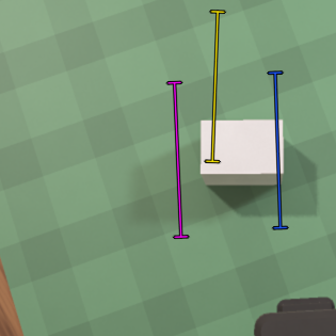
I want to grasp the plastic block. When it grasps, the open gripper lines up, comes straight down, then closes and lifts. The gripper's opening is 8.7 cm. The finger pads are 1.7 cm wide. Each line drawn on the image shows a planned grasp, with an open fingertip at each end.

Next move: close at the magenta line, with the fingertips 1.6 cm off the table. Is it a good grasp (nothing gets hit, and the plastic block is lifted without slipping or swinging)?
No
